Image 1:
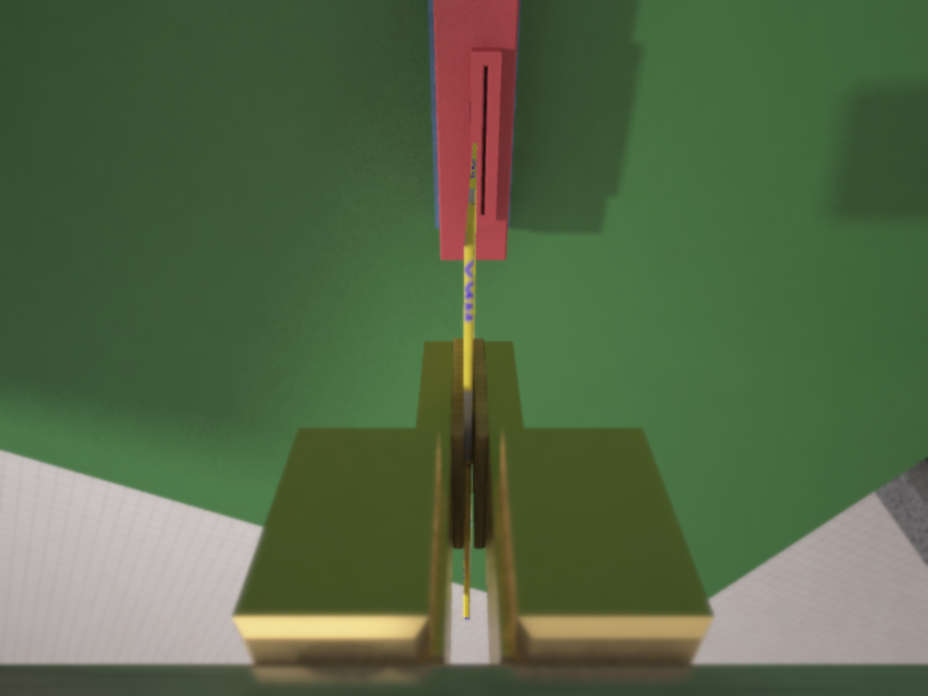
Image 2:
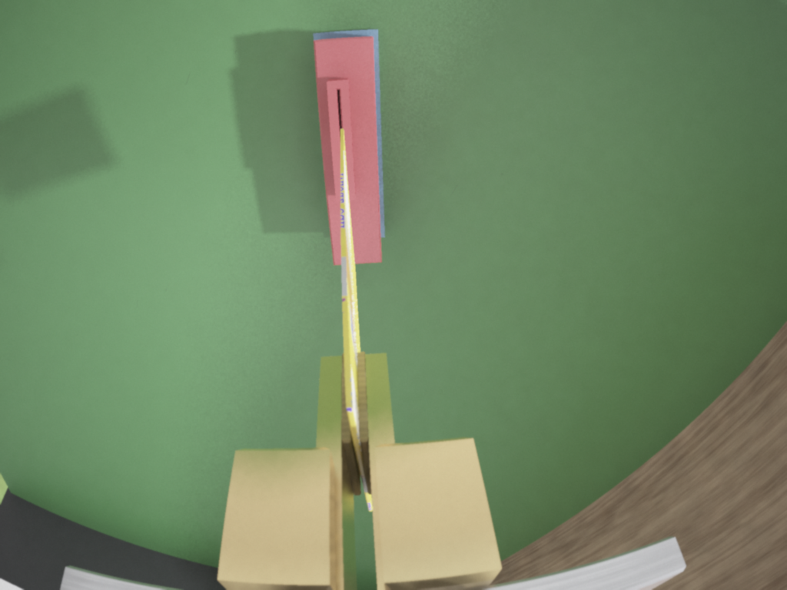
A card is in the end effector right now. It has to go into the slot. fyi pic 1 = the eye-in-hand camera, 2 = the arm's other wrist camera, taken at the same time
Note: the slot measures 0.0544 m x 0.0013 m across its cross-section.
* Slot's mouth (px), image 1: x=484, y=146
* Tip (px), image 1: x=473, y=254
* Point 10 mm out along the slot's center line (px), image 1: x=485, y=156
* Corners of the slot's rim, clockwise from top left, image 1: x=484, y=69, x=488, y=69, x=484, y=213, x=481, y=213
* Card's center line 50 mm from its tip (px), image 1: x=471, y=338
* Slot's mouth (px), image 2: x=341, y=142
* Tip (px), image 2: x=348, y=205
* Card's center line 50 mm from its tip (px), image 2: x=353, y=327
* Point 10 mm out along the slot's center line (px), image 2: x=340, y=148
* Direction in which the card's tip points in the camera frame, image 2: [-0.10, -0.72, 0.69]
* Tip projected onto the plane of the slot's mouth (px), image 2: x=351, y=141
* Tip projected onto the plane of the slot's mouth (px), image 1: x=470, y=148

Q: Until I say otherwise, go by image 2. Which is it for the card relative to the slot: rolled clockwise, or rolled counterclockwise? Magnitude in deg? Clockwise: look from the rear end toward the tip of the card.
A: 0°

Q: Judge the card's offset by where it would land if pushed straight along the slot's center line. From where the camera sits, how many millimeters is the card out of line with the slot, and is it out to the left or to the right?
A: 5.1 mm, to the right

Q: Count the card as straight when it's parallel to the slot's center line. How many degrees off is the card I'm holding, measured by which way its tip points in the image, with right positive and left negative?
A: -2°

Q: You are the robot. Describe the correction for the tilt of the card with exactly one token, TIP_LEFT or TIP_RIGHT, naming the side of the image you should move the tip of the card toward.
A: TIP_RIGHT

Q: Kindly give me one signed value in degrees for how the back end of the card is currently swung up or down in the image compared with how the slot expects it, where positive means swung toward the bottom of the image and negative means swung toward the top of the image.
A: +11°

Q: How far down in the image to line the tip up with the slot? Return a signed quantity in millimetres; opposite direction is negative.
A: 0.6
